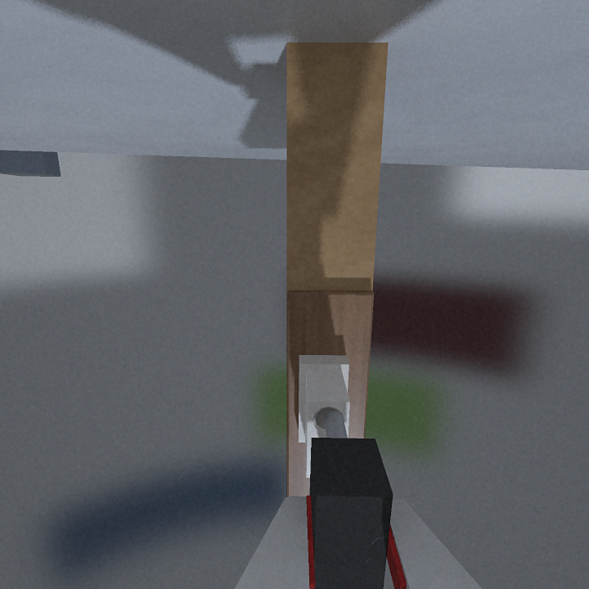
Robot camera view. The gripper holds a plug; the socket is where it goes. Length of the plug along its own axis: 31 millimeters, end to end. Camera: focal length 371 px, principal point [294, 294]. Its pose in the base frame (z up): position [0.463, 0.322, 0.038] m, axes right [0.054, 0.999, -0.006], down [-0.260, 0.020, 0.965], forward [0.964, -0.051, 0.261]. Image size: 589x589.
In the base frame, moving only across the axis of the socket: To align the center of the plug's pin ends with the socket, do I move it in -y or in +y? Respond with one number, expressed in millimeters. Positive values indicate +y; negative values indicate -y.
-1.4

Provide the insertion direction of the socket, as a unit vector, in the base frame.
[1.00, -0.05, 0.00]

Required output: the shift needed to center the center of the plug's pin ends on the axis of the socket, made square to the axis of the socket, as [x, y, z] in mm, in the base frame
[-0.1, -1.4, 0.6]

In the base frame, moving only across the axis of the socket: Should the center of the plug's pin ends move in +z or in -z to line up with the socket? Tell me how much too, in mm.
+z, 0.6 mm

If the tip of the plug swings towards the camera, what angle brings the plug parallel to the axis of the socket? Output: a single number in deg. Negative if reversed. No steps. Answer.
0

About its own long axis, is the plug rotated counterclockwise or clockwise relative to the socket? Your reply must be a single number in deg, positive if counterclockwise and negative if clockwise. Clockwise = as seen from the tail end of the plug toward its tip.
-1

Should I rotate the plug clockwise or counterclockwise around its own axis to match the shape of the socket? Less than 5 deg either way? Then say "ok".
ok

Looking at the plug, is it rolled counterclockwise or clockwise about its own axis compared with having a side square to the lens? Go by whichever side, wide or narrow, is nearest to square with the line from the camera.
clockwise

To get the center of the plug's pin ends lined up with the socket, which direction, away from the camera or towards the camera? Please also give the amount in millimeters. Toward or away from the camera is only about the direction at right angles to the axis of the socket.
away, 0.3 mm

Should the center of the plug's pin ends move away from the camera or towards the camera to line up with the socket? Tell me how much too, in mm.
away, 0.3 mm

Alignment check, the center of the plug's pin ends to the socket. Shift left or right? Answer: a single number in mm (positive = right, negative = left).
-1.5
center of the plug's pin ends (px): [333, 439]
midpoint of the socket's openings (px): [327, 441]
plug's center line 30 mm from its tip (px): [349, 548]
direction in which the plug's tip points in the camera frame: [0.00, -0.26, 0.96]
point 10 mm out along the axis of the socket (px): [330, 469]

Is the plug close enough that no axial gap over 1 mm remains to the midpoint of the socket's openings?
yes
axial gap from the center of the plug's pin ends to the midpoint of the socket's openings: 0.2 mm
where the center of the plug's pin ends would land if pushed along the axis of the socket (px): [333, 439]
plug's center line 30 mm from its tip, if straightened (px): [349, 548]
